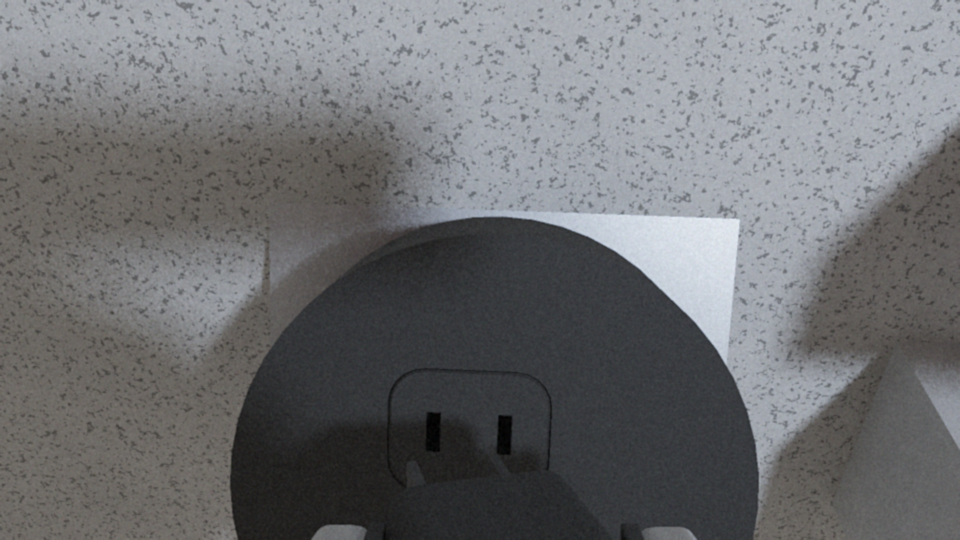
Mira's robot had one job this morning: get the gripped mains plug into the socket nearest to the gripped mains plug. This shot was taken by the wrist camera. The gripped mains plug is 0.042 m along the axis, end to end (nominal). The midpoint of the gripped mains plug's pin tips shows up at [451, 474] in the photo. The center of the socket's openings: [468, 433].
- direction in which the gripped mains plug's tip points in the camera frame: [-0.26, -0.20, 0.95]
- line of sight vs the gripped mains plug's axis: 28 degrees
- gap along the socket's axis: 17.6 mm
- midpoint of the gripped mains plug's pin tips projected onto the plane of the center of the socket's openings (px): [457, 434]
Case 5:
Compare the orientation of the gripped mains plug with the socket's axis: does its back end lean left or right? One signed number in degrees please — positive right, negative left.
17
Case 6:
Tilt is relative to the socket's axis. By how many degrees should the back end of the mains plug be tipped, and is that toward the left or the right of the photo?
17°, toward the left.
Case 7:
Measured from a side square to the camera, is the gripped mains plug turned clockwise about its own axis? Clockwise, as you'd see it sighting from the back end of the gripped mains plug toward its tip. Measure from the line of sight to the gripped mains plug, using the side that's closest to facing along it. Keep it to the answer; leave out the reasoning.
yes
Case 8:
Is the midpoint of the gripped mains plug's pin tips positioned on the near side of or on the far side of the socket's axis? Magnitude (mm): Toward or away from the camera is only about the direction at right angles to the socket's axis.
0.4 mm to the far side
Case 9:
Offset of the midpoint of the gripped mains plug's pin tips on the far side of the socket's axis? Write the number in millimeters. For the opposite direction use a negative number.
0.4
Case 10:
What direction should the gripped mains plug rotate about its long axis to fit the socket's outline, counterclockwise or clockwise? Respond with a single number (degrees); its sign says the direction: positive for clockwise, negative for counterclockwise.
2
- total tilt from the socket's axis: 17 degrees
